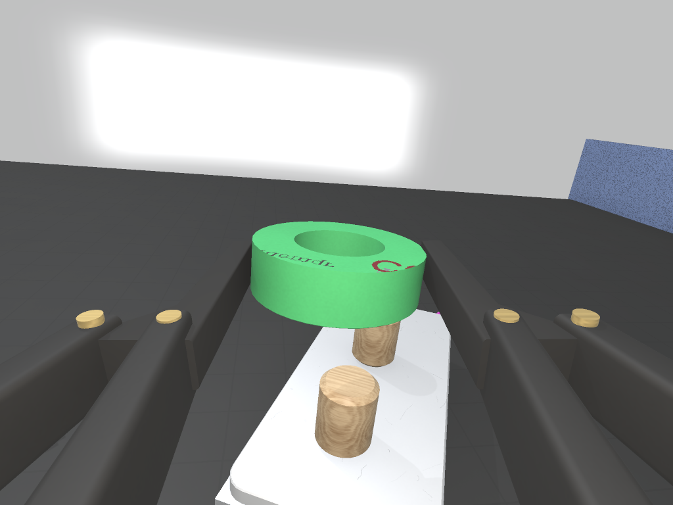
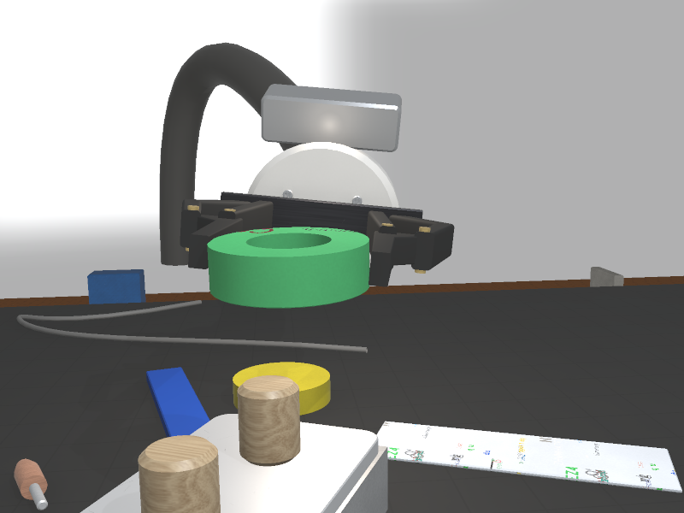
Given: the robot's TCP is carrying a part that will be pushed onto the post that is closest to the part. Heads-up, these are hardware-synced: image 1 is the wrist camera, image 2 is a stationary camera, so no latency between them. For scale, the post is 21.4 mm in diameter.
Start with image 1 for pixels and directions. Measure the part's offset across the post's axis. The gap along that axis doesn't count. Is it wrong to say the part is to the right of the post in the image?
Yes

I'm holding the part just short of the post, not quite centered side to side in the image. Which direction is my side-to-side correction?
Rightward.

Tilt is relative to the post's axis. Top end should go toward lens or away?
toward

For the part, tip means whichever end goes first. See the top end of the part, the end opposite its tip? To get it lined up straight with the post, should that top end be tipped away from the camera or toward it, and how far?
Toward the camera, 3.1 degrees.
